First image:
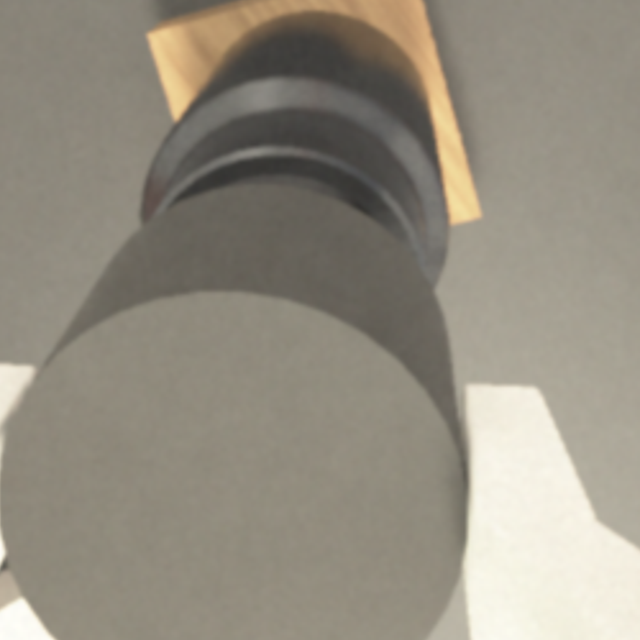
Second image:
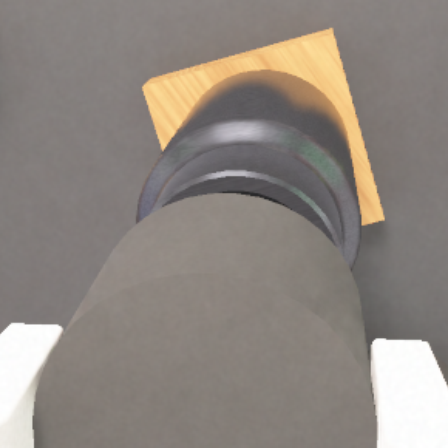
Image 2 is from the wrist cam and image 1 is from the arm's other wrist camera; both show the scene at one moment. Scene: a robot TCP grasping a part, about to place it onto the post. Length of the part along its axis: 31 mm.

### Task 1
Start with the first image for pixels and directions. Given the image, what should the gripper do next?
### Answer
It's lined up and straight, so guide it straight on.
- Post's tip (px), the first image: [280, 290]
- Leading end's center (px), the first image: [265, 360]
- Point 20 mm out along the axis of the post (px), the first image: [265, 357]
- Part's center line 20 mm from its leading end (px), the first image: [245, 450]
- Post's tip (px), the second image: [238, 274]
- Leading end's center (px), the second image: [227, 321]
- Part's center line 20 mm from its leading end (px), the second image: [213, 387]
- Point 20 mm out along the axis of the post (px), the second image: [227, 324]
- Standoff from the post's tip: 20 mm
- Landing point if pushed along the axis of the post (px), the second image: [238, 272]
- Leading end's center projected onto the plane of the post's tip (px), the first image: [280, 293]
